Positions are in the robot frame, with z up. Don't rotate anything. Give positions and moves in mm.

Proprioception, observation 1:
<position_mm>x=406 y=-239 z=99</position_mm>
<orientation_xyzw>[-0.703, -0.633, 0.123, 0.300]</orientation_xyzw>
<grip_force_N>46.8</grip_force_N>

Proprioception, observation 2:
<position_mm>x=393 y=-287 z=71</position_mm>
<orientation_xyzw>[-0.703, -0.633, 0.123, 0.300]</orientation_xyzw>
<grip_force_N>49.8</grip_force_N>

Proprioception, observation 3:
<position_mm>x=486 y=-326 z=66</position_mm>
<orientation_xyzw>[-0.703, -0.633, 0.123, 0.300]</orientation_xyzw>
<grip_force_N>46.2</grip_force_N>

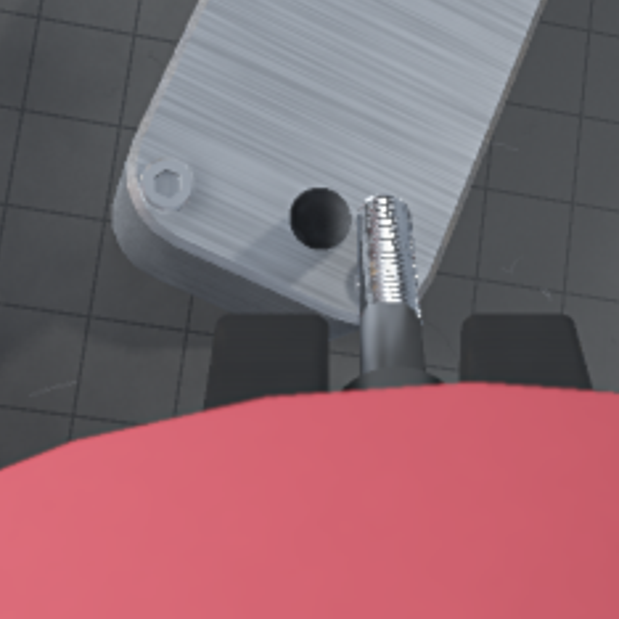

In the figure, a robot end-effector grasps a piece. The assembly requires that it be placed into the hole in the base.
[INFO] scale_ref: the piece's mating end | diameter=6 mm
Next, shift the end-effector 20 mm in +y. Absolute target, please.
x=486 y=-306 z=66
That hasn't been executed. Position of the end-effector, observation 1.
x=406 y=-239 z=99
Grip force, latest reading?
46.2 N
